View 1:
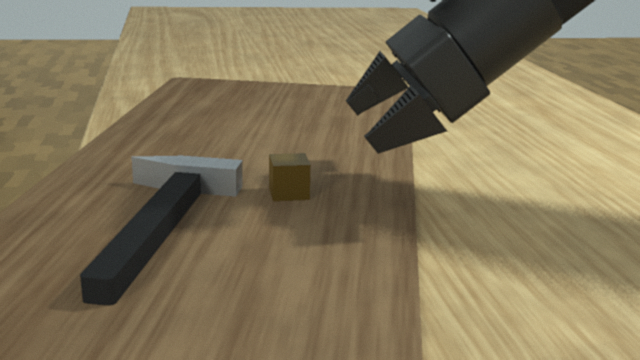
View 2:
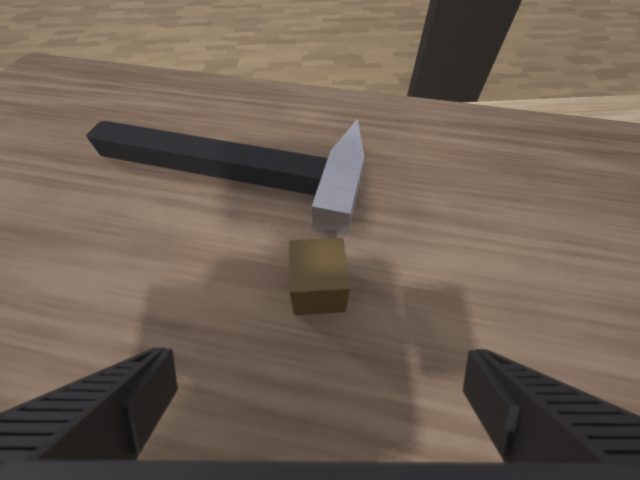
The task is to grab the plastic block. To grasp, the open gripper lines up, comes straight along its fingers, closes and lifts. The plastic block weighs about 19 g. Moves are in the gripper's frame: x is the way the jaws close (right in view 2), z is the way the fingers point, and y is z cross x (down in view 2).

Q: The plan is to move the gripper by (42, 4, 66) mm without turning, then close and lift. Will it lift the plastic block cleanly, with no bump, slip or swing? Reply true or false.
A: false
